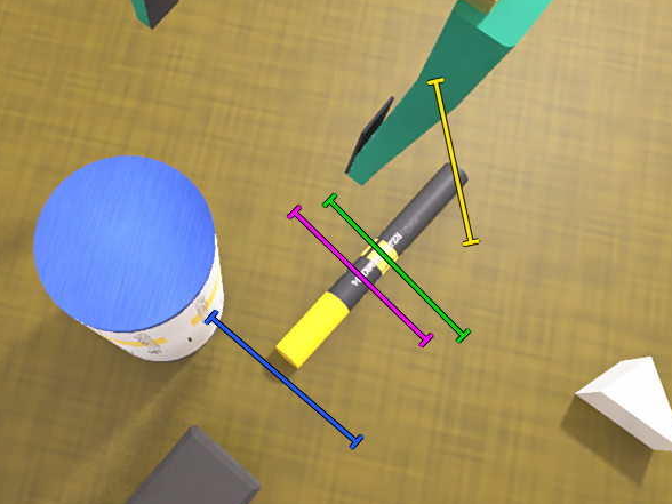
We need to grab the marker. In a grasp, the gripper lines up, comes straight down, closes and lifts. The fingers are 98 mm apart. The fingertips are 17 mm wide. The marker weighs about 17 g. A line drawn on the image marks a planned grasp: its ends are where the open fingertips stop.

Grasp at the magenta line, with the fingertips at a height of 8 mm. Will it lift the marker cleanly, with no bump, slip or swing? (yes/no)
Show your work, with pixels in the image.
Open fingertips: (294, 212) and (426, 340)
Way in: clear.
The fingers overlap it by 8 mm from their tips.
Width at the pads: 16 mm
Once gripped, the pads press on it about 5° from head-on.
Weight: about 17 g
Center of mass: (373, 263), 11 mm horizontally from the middle of where it's gripped
The pads can hold that.
Answer: yes
